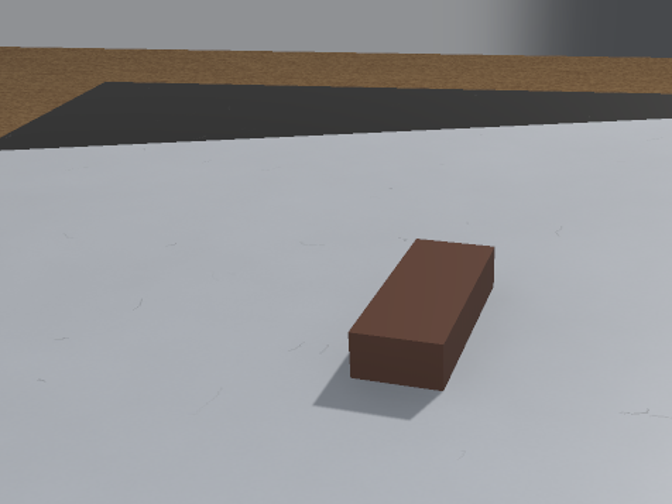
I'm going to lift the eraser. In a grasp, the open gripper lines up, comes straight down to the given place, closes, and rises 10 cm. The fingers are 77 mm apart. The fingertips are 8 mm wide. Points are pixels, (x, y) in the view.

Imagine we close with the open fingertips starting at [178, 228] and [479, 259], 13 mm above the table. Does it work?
No
